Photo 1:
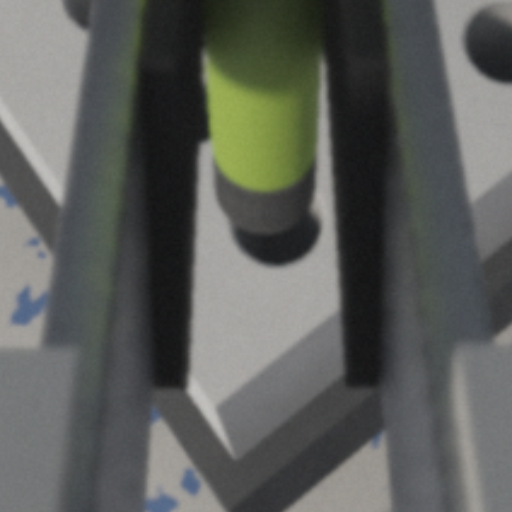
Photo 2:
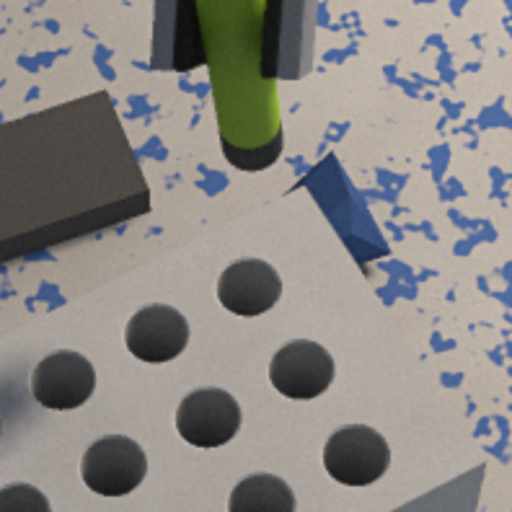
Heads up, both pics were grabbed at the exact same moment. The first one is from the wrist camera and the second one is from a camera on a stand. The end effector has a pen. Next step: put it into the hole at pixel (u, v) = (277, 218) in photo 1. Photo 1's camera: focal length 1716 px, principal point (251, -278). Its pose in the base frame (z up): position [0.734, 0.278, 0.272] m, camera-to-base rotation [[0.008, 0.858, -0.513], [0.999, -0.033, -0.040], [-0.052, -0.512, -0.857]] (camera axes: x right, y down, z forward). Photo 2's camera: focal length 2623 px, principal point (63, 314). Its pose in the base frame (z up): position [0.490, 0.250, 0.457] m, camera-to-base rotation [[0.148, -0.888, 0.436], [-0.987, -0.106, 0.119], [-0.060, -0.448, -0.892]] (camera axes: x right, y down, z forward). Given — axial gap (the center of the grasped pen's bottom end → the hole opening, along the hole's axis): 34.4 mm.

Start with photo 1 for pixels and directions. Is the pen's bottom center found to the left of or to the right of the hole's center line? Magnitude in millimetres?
0 mm

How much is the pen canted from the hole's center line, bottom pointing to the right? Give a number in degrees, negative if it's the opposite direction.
-2

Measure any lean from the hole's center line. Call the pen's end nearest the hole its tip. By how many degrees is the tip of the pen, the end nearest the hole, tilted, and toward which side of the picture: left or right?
2° to the left

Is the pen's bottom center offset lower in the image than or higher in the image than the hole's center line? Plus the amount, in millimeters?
6 mm lower

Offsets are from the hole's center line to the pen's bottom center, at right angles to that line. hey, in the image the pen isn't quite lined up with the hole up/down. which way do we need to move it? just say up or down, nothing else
up

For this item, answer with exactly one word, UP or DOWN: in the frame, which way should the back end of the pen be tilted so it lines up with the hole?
DOWN

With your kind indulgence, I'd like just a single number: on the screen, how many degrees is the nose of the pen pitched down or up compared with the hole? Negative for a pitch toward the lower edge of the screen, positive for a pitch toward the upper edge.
-9°
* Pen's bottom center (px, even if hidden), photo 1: (265, 189)
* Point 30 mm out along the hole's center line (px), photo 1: (265, 135)
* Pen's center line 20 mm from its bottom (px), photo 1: (264, 87)
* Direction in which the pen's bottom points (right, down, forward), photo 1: [0.01, 0.64, 0.77]
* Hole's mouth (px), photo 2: (247, 287)
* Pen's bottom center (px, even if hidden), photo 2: (252, 145)
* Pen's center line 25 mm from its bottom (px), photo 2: (243, 79)
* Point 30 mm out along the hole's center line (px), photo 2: (248, 196)
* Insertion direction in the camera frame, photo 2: [0.06, 0.45, 0.89]
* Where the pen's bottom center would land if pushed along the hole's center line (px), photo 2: (251, 252)
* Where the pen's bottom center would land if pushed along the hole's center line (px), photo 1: (279, 277)
